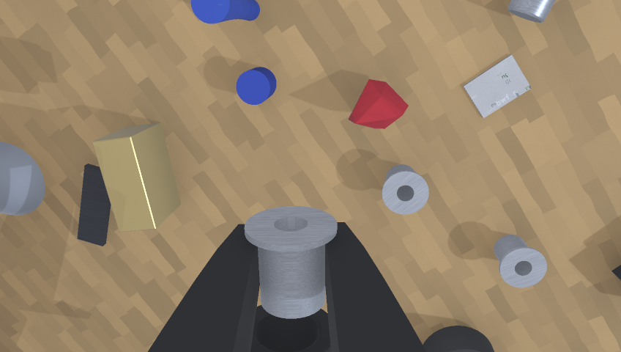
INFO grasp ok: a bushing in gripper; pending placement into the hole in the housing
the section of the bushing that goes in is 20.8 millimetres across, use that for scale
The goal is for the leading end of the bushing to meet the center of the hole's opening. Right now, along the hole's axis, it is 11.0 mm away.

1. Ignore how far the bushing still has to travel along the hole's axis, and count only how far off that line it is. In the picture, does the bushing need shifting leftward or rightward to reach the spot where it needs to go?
It needs shifting leftward.
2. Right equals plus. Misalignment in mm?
1.8 mm
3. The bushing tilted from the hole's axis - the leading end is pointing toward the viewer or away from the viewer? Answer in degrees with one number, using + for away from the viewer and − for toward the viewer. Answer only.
1
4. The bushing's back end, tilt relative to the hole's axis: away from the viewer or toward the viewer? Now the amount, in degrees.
1° toward
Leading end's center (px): (293, 298)
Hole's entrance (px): (287, 328)
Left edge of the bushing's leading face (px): (260, 299)
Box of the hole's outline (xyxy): [255, 309, 318, 349]
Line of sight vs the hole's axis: 53°
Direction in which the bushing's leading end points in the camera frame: [0.01, 0.95, 0.32]
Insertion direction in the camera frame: [-0.03, 0.95, 0.31]
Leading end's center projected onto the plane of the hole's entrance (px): (292, 327)
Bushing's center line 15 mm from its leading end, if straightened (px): (294, 256)
